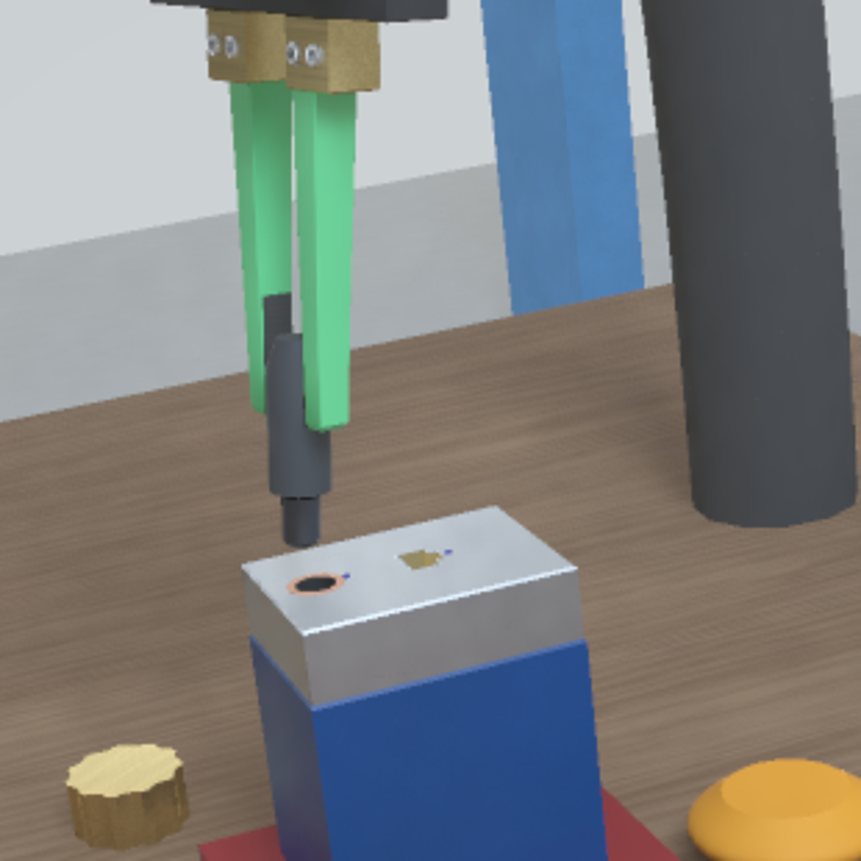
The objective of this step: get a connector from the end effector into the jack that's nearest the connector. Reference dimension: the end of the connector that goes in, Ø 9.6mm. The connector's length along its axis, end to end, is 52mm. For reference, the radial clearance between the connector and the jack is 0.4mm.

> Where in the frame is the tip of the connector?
[301, 544]

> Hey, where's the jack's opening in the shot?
[315, 584]

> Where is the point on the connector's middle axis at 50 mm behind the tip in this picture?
[297, 345]

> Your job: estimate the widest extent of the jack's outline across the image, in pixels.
42 px

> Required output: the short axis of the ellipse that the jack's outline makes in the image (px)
15 px

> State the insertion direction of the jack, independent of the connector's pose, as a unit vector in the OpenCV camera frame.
[0.12, 0.93, 0.34]

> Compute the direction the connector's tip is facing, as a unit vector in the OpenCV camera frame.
[0.01, 0.96, 0.27]

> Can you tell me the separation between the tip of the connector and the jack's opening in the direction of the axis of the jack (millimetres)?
8 mm

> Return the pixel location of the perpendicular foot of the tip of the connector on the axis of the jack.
[311, 553]

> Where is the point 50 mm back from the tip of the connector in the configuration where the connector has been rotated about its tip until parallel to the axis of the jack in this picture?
[275, 351]

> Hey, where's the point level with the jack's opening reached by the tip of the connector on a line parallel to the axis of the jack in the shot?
[305, 574]

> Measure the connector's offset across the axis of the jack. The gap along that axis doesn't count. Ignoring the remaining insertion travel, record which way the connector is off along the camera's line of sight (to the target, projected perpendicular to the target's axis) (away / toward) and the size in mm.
Away, 8 mm

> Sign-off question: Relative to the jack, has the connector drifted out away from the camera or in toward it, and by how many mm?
Out away from the camera, 8 mm

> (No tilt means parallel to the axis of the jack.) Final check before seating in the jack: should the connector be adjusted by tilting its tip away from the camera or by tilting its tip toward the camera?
It should be adjusted by tilting its tip 4.1° away from the camera.

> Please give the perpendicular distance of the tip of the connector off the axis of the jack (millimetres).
8 mm
